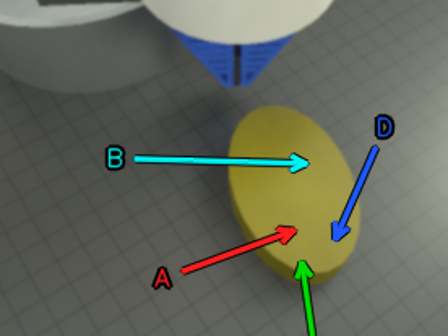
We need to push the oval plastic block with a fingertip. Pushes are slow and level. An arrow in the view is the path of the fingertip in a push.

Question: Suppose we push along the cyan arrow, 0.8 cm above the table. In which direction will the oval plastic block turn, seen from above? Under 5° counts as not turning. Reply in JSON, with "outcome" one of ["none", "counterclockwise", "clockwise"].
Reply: {"outcome": "clockwise"}
